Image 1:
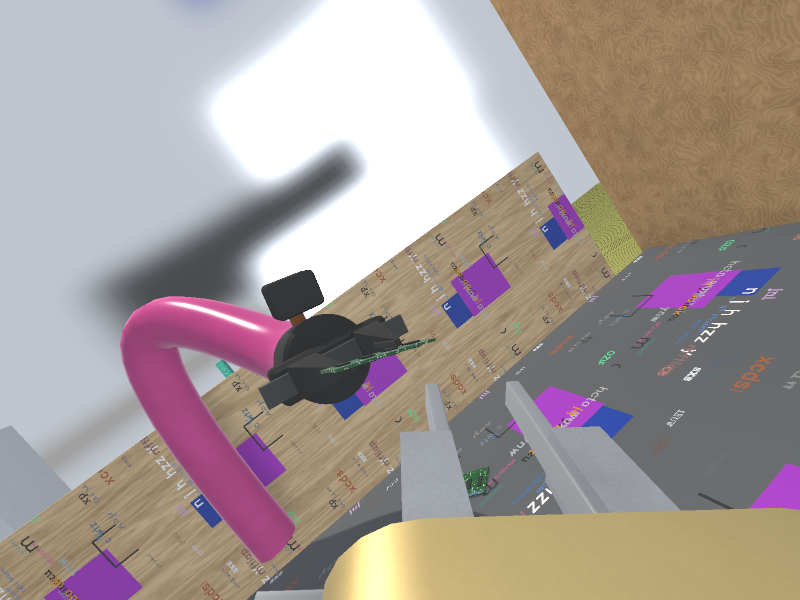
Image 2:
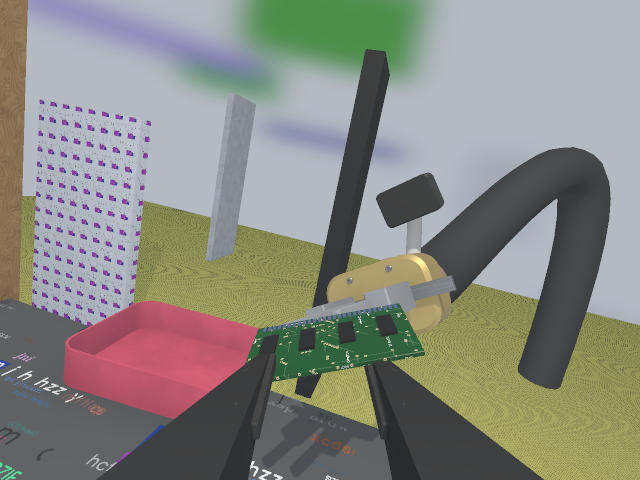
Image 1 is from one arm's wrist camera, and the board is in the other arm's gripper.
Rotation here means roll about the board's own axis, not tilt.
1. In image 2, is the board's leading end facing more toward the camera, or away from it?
away
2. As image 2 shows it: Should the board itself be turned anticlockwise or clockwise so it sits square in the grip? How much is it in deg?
clockwise, 11 degrees
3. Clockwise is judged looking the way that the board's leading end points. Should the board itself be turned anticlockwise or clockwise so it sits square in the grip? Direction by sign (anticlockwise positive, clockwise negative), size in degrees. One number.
-11
